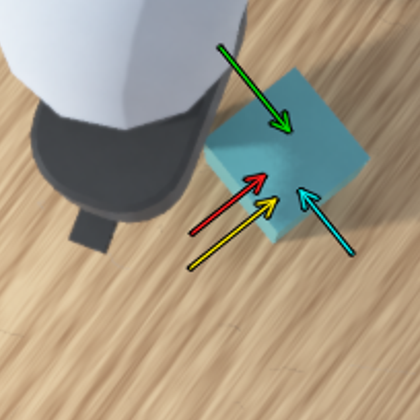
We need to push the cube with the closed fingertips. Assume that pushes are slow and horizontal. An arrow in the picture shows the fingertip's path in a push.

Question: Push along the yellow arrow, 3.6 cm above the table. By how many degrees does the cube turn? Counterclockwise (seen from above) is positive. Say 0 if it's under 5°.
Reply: 15
